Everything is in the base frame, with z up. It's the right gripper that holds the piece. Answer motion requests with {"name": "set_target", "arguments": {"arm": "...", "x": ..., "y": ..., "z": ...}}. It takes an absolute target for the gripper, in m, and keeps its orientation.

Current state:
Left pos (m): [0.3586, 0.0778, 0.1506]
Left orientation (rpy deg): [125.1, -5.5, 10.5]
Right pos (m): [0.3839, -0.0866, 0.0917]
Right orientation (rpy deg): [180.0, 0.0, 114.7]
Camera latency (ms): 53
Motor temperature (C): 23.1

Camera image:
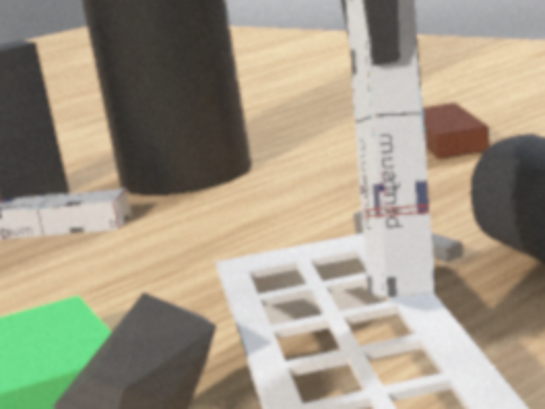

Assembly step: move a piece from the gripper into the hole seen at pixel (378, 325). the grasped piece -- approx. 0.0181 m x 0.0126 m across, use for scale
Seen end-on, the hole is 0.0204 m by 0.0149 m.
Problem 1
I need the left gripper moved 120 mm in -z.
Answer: {"name": "set_target", "arguments": {"arm": "left", "x": 0.3586, "y": 0.0778, "z": 0.0306}}
